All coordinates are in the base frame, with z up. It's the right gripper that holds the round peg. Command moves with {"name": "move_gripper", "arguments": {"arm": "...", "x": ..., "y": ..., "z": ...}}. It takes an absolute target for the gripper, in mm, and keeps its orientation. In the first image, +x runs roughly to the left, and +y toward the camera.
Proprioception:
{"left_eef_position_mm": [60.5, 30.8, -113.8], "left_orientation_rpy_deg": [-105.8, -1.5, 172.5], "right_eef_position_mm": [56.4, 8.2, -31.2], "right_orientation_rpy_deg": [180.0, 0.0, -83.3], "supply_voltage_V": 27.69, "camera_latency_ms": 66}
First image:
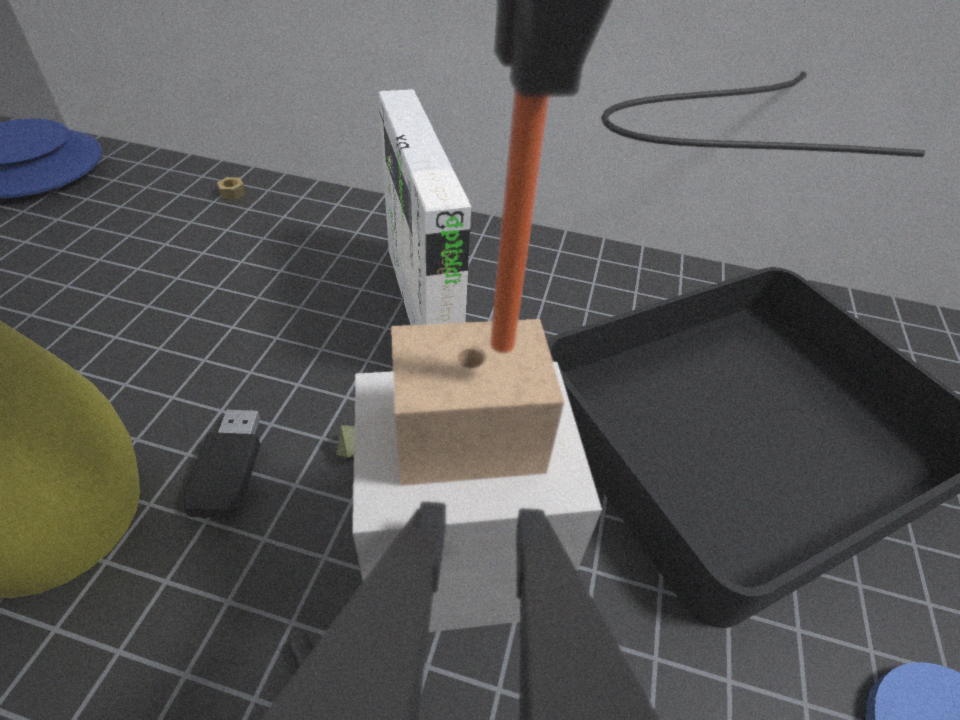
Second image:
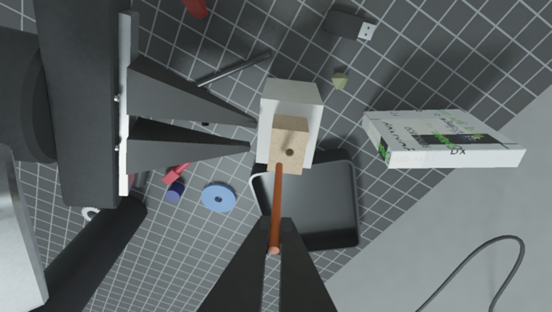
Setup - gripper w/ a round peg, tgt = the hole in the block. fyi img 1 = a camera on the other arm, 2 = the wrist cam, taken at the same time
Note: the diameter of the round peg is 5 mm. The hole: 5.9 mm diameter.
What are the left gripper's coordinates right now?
[60.5, 30.8, -113.8]
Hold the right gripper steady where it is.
{"name": "move_gripper", "arguments": {"arm": "right", "x": 56.4, "y": 8.2, "z": -31.2}}
